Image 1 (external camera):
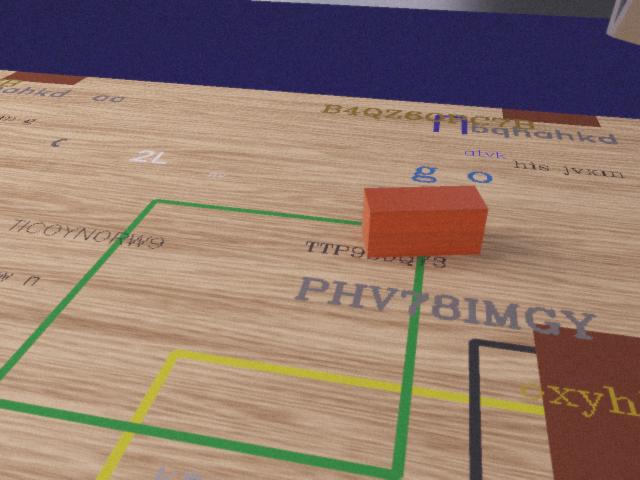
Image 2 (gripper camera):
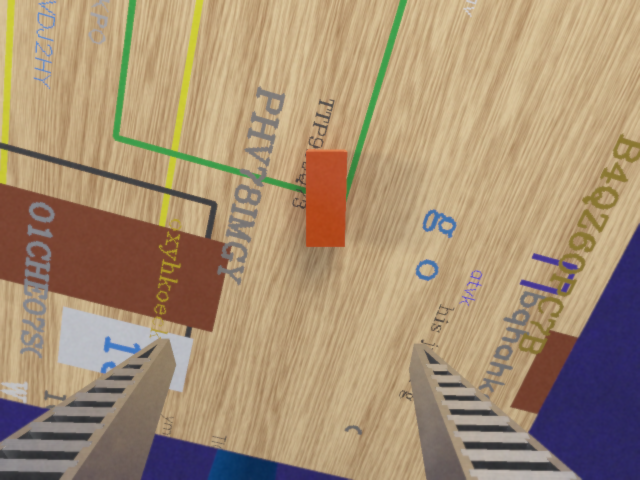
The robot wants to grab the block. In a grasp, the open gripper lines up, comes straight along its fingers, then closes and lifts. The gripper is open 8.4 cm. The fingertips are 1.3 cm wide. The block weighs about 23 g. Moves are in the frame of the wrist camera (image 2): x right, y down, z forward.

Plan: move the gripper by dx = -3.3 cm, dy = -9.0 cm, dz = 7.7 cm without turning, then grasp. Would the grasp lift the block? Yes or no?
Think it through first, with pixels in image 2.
Open fingertips: [166, 149] and [318, 152]
Their height above the table: 0.8 cm
Way in: a finger hits the block at [317, 175].
Answer: No

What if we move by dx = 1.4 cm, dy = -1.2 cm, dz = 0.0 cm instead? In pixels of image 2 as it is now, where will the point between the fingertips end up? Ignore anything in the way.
[331, 321]

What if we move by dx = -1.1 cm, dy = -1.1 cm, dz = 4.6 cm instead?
[275, 302]

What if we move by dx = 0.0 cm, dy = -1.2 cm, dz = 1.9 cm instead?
[295, 311]

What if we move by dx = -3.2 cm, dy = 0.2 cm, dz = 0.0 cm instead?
[199, 359]
